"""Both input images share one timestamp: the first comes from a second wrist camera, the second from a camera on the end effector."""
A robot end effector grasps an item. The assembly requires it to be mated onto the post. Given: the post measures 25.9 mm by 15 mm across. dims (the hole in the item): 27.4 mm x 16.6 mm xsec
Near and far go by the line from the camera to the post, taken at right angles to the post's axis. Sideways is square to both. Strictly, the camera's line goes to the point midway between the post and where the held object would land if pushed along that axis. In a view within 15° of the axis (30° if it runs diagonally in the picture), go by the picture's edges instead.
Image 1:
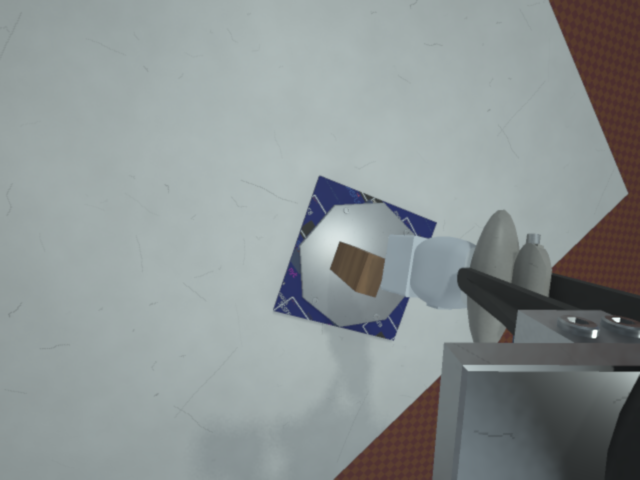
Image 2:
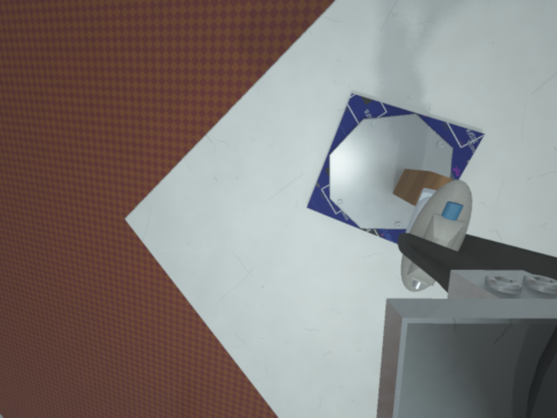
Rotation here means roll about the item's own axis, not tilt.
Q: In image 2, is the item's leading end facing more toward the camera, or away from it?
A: away
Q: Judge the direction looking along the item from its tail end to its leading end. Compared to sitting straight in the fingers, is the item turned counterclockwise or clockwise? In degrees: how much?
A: 11.1° clockwise
